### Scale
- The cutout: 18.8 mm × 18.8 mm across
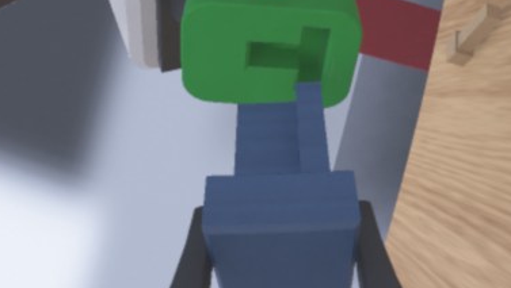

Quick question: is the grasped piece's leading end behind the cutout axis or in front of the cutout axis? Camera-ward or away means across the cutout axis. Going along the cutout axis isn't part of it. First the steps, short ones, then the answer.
Tip at (279, 114), cutout at (287, 59)
Gap along the axis ≈ 17.2 mm
Pushed straight in, it lands at (278, 64)
Its miss has a component of 5.5 px away from the viewer
Scale that way ≈ 3.1 px/mm
Offset = 5.5 / 3.1 = 1.8 mm
=> behind
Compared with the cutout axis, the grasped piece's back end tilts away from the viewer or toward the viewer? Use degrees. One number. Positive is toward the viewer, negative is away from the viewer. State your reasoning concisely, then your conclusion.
If it were straight, the grasped piece would be seen about 45° from end-on
It's seen about 45° from end-on
Its back end leans 45 - 45 = 0°
=> 0
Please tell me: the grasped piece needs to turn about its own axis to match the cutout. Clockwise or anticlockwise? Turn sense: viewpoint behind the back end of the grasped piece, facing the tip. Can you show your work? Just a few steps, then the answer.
Across its tip, its midline runs from (238, 115) to (320, 112)
Matched to the cutout, that would run from (238, 111) to (319, 116)
So it's rolled about 8° anticlockwise
=> clockwise
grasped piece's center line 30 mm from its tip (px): (282, 225)
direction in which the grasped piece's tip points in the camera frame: [-0.03, -0.59, 0.80]
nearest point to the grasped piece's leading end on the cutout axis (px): (289, 108)
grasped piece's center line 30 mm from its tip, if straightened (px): (282, 225)
